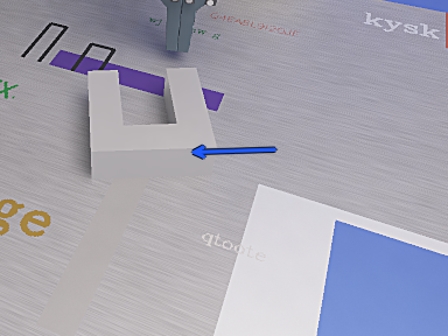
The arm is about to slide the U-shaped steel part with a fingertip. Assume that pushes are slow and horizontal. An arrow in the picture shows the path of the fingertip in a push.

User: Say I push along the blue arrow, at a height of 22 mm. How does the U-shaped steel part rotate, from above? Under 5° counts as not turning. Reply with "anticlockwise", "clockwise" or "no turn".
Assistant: clockwise
